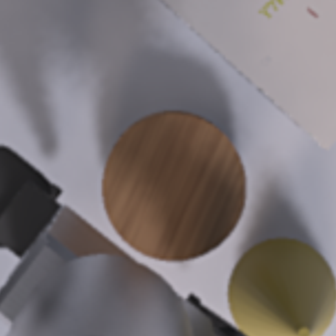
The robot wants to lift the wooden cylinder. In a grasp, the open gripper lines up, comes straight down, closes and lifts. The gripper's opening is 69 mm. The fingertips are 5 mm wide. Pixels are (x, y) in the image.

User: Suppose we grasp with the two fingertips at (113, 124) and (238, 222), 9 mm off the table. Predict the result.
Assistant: It's held firmly, and lifts cleanly.
